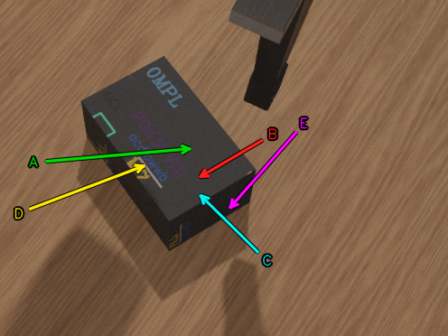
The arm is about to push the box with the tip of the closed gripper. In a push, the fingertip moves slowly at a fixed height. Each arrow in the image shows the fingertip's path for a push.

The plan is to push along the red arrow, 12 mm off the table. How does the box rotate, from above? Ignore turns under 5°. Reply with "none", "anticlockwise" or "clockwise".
clockwise
